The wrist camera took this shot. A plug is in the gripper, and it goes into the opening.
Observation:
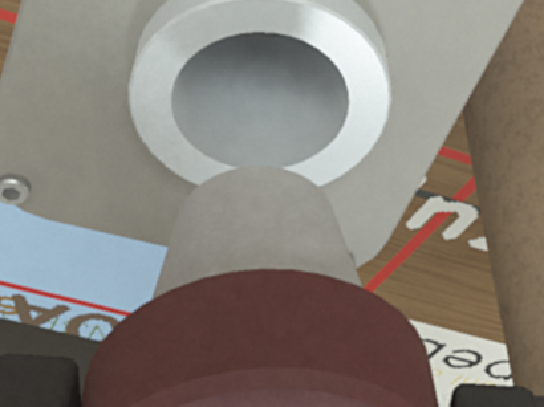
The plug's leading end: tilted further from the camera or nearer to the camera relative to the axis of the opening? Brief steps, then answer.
If it were straight, the plug would be seen about 47° from end-on
It's seen about 46° from end-on
Its back end leans 47 - 46 = 1° nearer to the camera, so its leading end points further from the camera
Answer: Further

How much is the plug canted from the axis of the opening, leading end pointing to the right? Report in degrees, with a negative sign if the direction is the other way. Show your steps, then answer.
Leading end at (255, 226)
10 mm back along its center line: (257, 303)
If it were straight, that would be at (253, 305)
The difference has a component of 4.7 px to the right
At about 10.23 px/mm, that's 4.7 / 10.23 = 0.5 mm
Its back end leans asin(0.5 / 10) = 3° that way, so its leading end points to the left
Answer: -3

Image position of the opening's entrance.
(260, 104)

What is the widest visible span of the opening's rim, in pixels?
178

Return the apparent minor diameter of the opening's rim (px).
137

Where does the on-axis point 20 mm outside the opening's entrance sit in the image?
(256, 228)

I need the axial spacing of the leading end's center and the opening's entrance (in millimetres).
19.7

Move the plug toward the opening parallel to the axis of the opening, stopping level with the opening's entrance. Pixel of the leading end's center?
(260, 104)
